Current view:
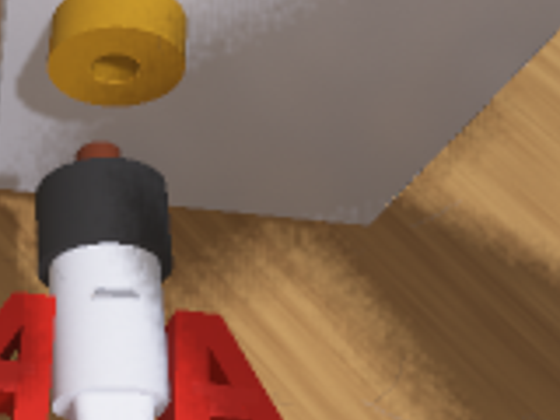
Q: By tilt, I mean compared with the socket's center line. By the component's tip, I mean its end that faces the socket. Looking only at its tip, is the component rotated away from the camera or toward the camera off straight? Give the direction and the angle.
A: Away from the camera, 4.4°
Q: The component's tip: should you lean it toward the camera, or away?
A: toward
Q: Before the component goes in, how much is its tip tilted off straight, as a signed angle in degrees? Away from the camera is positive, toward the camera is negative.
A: +4.4°
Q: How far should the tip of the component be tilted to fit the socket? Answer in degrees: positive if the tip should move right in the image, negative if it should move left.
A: +5.6°
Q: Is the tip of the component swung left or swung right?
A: It's swung left.
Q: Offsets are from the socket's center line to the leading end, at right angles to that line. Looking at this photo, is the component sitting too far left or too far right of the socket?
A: It's sitting too far left.
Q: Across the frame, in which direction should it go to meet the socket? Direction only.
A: right
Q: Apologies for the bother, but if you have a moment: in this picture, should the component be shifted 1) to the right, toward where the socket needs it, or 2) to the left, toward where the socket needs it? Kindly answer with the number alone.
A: 1
